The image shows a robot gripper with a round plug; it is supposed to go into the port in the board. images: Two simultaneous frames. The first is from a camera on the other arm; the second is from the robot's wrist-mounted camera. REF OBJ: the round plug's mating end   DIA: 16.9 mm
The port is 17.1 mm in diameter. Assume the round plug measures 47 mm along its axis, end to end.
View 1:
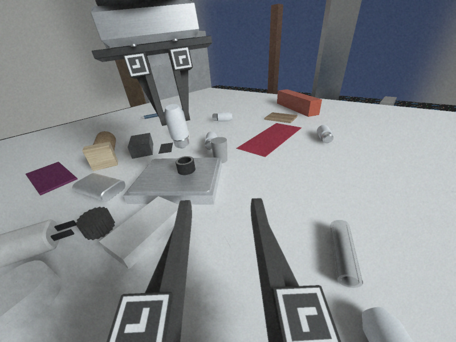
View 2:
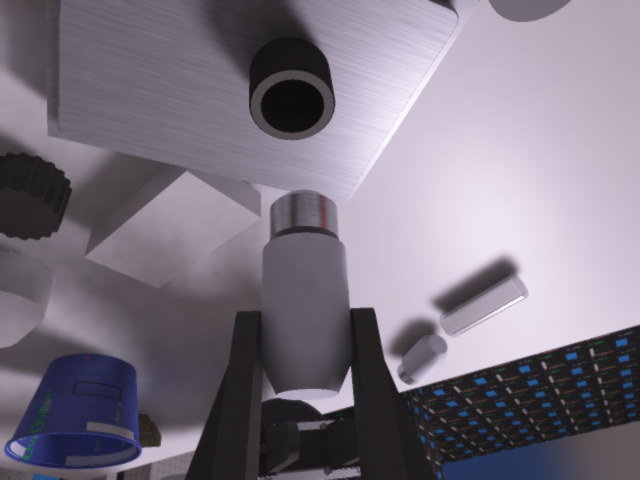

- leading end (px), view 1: [182, 145]
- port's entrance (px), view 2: [292, 107]
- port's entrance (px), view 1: [184, 160]
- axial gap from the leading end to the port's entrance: 25.2 mm
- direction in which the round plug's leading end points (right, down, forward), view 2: [-0.04, -0.89, 0.46]
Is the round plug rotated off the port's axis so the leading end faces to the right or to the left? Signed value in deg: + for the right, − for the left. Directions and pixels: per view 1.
2
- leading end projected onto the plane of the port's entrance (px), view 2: [297, 137]
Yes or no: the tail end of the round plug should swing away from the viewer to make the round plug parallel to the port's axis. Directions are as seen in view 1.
yes
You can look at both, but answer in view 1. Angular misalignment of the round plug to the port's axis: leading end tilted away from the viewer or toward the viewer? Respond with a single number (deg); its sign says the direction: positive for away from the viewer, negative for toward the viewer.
11
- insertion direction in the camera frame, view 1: [0.07, 0.84, 0.54]
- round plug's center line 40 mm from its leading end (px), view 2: [306, 361]
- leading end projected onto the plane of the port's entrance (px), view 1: [186, 164]
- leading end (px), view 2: [303, 202]
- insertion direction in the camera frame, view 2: [-0.09, -0.78, 0.62]
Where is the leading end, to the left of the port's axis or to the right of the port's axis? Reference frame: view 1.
right
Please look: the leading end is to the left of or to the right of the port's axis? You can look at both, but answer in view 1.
right
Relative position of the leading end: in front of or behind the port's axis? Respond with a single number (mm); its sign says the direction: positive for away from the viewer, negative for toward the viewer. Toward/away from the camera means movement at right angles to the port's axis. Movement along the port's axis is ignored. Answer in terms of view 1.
-10.4
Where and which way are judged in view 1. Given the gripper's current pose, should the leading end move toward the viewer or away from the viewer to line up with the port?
away
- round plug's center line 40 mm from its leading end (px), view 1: [173, 113]
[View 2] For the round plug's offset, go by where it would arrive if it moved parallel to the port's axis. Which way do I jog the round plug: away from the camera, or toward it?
toward
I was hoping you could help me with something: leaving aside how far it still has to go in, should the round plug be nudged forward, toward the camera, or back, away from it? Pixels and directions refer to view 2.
forward
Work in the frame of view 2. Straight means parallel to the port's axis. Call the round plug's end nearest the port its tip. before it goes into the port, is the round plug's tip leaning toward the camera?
yes
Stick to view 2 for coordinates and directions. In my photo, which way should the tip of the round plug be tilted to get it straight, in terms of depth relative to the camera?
Away from the camera
